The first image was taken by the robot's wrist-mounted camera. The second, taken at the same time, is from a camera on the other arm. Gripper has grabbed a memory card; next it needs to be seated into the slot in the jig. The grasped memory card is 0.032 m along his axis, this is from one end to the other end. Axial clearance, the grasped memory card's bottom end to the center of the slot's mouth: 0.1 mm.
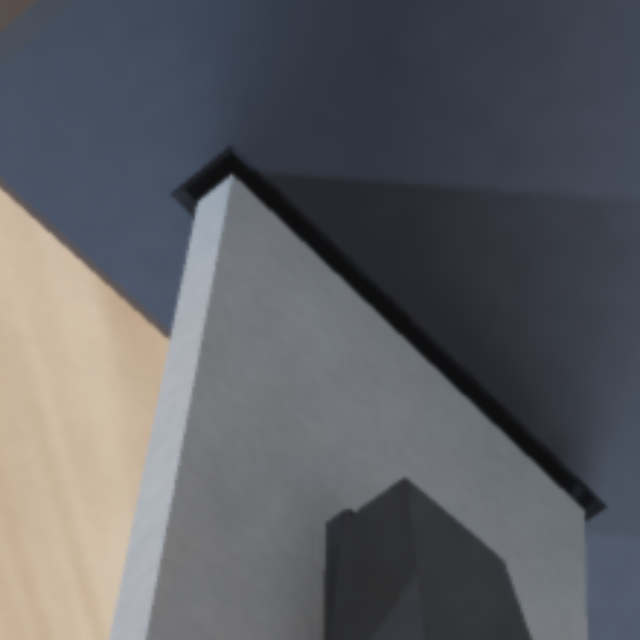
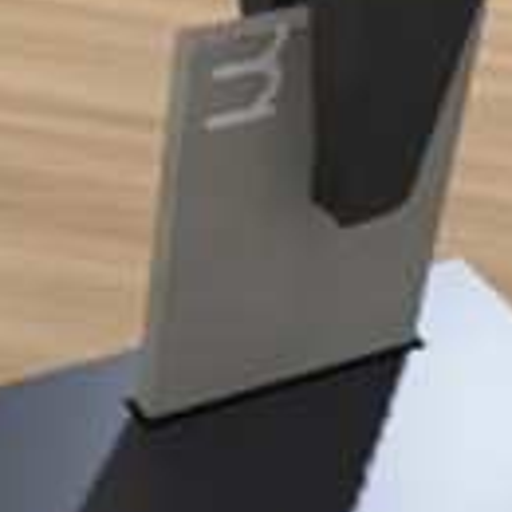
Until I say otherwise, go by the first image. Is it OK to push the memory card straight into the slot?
Yes. It's lined up and straight, so slide it straight in.
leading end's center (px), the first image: [399, 360]
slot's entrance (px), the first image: [397, 356]
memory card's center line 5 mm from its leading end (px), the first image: [394, 423]
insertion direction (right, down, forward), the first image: [0.06, -0.63, 0.78]
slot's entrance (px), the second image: [279, 372]
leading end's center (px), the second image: [278, 371]
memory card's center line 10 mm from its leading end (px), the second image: [296, 267]
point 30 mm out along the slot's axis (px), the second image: [336, 33]
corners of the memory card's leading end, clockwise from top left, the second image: [135, 403], [399, 326], [414, 342], [148, 420]
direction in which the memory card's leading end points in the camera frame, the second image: [-0.13, 0.72, 0.68]
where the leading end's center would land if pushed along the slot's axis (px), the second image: [278, 373]
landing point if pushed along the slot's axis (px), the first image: [399, 358]
